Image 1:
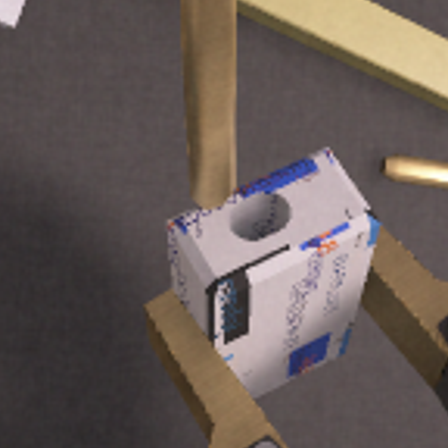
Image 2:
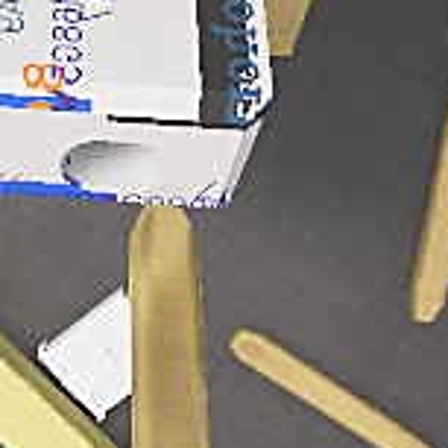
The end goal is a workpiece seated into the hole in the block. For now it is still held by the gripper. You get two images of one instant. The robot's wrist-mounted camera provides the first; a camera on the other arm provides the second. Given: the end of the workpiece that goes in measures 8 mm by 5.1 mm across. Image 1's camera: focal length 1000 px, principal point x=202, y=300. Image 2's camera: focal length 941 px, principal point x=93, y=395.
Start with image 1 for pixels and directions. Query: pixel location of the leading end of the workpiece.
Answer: x=212, y=201
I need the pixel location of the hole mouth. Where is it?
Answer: x=259, y=215
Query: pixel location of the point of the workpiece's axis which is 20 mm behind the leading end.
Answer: x=210, y=135
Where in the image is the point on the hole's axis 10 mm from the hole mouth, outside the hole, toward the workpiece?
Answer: x=261, y=185
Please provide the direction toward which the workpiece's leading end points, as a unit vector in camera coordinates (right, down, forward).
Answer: [0.02, 0.44, 0.90]
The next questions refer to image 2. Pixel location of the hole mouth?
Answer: x=113, y=168
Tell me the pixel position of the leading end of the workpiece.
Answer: x=162, y=212
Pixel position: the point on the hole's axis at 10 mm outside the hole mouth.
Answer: x=114, y=247
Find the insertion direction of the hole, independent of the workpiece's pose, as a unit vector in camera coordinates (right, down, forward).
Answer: [0.00, -0.92, 0.40]
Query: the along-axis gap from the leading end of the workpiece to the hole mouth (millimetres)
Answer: 1.1
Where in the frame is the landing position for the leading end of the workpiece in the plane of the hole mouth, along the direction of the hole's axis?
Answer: x=162, y=204
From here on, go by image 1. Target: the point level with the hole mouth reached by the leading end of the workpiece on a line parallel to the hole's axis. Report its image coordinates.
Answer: x=212, y=205
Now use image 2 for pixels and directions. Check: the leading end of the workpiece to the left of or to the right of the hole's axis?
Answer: right
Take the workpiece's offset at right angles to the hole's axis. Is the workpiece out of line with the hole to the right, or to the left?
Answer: right
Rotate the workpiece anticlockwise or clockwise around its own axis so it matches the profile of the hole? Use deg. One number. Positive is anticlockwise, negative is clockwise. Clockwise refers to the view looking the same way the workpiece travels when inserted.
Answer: 8
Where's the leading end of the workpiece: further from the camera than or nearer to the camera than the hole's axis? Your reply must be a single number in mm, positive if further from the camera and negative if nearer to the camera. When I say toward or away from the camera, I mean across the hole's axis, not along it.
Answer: 6.9
